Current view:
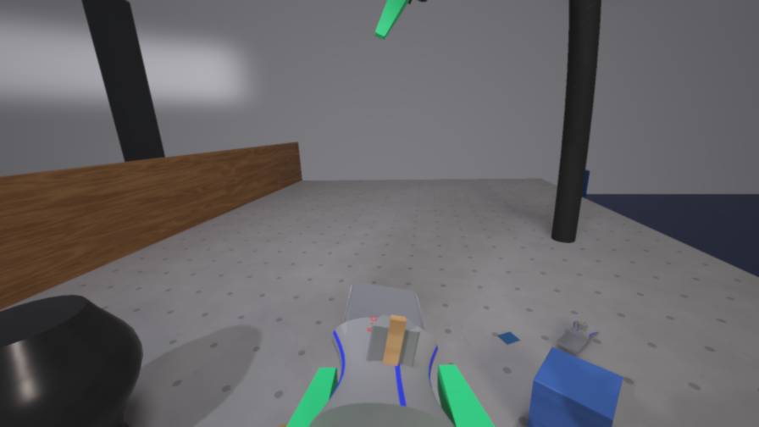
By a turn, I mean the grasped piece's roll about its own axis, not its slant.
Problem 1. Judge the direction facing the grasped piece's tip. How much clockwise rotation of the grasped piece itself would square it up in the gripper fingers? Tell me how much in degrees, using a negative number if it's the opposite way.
11

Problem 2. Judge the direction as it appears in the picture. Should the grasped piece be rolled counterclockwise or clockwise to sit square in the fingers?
counterclockwise
